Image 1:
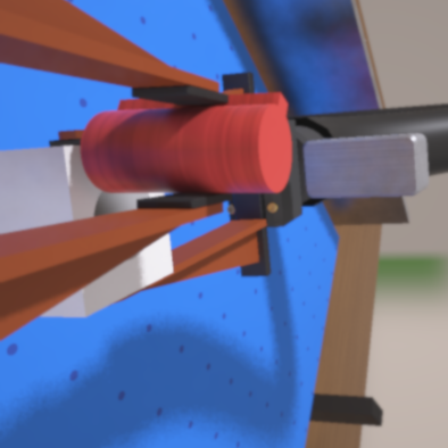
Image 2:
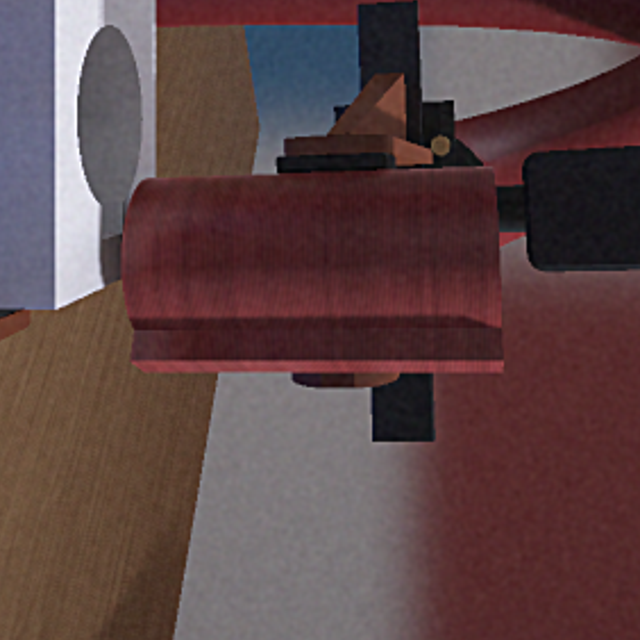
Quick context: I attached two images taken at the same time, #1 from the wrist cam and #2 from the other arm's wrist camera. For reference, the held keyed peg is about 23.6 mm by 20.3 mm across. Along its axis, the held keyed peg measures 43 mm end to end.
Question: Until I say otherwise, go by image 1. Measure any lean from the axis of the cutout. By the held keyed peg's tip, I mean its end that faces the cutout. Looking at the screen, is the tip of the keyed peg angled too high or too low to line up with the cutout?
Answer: Too high
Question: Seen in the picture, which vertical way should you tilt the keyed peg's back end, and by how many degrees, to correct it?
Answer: Up, 2°
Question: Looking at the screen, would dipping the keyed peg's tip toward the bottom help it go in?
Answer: Yes
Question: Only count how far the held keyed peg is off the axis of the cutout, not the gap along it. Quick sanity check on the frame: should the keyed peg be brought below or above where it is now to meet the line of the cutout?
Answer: Below
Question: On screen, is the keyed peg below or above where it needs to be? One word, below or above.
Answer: above
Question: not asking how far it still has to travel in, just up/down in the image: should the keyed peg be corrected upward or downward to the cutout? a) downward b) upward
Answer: a
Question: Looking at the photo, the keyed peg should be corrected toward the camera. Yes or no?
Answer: No
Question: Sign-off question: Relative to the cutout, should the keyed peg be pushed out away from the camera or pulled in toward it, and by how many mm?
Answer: Out away from the camera, 7.0 mm
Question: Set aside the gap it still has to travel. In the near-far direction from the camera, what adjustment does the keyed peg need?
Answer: Move it farther from the camera.
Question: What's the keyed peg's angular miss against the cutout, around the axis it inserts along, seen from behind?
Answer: 28 degrees clockwise
